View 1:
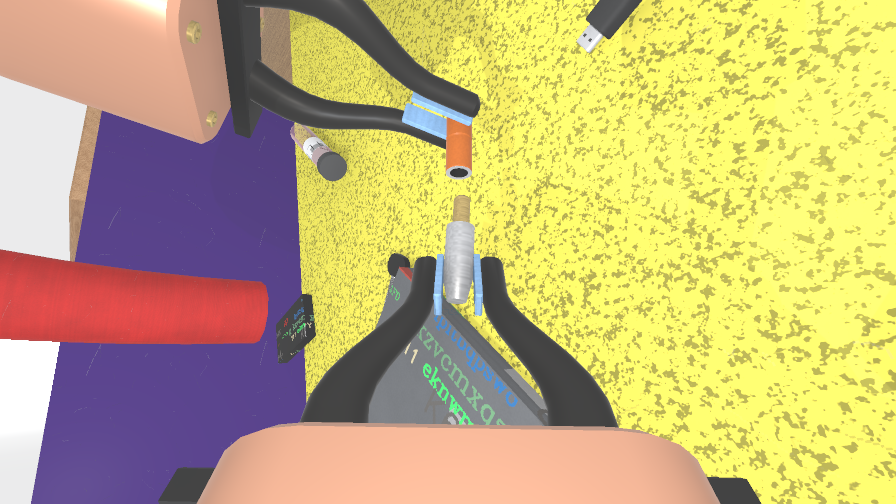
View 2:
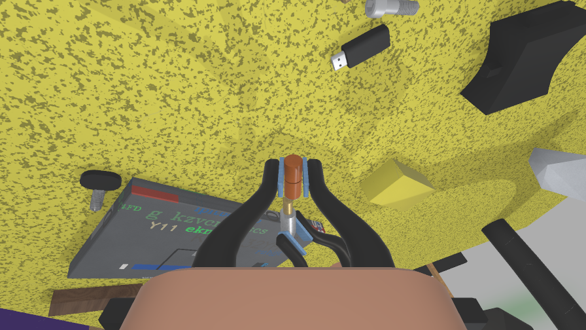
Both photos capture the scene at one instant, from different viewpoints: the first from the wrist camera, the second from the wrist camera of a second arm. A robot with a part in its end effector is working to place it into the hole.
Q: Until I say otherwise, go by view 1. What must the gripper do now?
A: Tilt the part's tail end 3 deg right and 3 deg away from the camera, pivoting on its leading end. Move the part 1 mm left and 3 mm toward the camera. Then guide it straight in.
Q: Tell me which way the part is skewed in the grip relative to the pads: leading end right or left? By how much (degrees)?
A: 3 deg right
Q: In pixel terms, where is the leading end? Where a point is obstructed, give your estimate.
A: [462, 197]
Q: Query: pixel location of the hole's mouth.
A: [458, 172]
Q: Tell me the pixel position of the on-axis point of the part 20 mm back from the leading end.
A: [459, 253]
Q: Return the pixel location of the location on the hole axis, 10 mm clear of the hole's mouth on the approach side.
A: [458, 199]
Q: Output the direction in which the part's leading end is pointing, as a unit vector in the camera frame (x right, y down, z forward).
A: [0.06, -0.93, 0.37]
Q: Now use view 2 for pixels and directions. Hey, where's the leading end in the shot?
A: [287, 199]
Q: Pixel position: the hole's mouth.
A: [292, 193]
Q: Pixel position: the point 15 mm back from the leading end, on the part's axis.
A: [288, 216]
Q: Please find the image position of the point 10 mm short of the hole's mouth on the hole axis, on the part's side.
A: [292, 205]
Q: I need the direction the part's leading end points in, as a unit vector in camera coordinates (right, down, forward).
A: [0.00, -0.77, -0.64]
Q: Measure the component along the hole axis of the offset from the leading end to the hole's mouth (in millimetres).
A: 7
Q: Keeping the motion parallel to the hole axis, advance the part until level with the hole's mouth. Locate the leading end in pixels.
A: [287, 190]
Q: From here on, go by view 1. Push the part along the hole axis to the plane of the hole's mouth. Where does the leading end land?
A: [462, 177]
